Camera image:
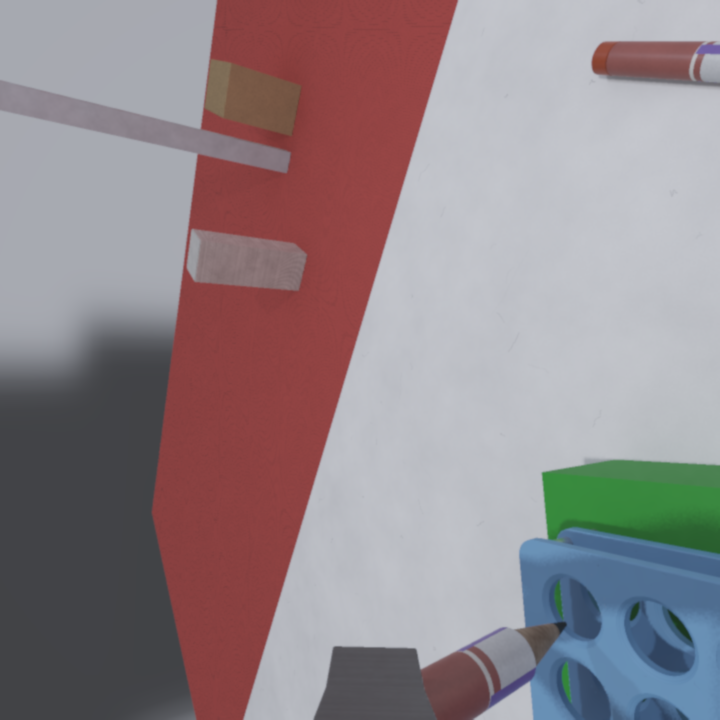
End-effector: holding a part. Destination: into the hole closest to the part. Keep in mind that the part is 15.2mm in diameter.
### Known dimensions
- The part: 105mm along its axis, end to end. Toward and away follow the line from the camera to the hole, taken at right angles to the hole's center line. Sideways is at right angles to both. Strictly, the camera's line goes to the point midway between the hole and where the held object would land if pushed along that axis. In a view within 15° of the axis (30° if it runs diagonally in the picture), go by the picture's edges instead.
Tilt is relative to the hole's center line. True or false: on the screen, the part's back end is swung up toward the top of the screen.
False

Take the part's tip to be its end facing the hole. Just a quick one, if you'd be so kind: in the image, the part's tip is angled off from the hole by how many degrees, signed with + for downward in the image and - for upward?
-4°

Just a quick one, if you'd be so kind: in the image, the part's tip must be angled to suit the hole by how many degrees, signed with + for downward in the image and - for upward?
+4°

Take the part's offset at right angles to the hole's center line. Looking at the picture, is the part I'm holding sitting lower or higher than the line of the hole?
lower

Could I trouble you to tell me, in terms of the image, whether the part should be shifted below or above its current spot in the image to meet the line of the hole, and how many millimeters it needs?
Above, 3 mm

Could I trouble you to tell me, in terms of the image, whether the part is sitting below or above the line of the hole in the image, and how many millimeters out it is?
Below, 3 mm

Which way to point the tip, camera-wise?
Toward the camera.
